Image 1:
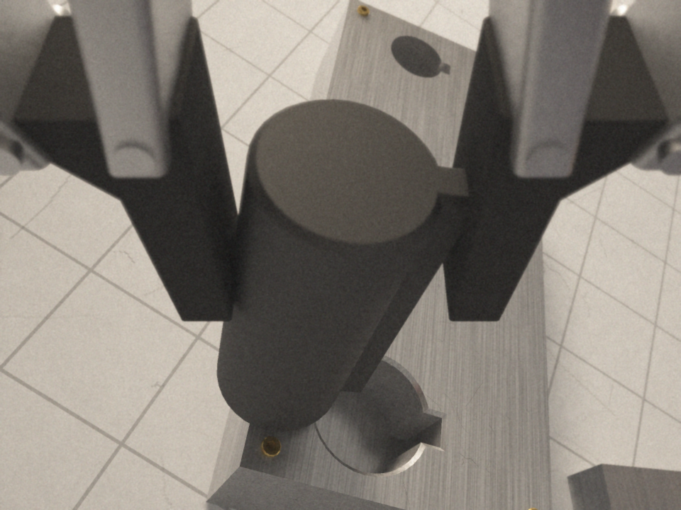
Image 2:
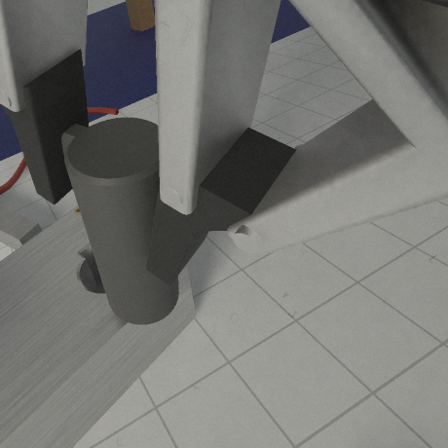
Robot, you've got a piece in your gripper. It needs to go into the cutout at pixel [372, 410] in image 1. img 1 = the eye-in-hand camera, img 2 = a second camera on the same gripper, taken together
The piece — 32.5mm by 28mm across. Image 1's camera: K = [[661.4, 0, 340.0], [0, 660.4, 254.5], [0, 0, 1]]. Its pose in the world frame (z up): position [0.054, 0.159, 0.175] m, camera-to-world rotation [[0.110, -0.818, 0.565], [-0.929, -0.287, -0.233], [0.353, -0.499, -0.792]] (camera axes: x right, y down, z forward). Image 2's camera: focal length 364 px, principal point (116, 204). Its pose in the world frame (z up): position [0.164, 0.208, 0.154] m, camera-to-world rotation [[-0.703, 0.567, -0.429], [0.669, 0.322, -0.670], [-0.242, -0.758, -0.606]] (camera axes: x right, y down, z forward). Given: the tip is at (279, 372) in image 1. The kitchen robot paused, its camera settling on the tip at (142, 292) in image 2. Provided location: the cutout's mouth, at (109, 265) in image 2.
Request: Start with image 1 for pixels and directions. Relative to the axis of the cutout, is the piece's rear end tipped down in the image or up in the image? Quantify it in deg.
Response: up, 1°

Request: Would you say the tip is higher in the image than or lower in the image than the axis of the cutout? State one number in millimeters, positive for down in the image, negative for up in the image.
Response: -5.4

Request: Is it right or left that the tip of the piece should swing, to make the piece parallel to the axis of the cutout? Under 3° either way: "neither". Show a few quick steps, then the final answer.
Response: Tip at (279, 372)
50 mm back along its center line: (320, 251)
If it were straight, that would be at (364, 264)
The difference has a component of 43.0 px left
At about 5.8 px/mm, that's 43.0 / 5.8 = 7.4 mm
Its rear end leans asin(7.4 / 50) = 9° that way, so its tip points right
Answer: left

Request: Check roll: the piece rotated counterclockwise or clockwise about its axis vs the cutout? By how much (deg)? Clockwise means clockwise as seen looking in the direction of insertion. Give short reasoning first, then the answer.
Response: Across its tip, its midline runs from (212, 366) to (344, 378)
Matched to the cutout, that would run from (213, 357) to (343, 387)
So it's rolled about 8° counterclockwise
Answer: counterclockwise, 8°

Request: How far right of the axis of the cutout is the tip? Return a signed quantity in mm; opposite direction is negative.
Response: -23.4

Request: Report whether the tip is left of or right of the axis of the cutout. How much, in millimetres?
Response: left, 23.4 mm
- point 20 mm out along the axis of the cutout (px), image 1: (409, 381)
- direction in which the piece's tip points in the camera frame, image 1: [-0.21, 0.54, 0.81]
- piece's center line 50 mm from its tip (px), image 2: (127, 203)
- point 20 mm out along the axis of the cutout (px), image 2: (96, 233)
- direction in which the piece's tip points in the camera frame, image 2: [0.14, 0.70, 0.70]
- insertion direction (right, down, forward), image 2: [0.24, 0.76, 0.61]
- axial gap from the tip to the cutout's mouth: 2.1 mm
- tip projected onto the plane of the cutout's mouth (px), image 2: (144, 295)
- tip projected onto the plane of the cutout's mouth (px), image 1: (276, 375)

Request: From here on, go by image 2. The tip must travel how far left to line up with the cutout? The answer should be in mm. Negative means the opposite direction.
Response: 9.4

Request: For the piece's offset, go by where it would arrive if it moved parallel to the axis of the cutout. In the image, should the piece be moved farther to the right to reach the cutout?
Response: No
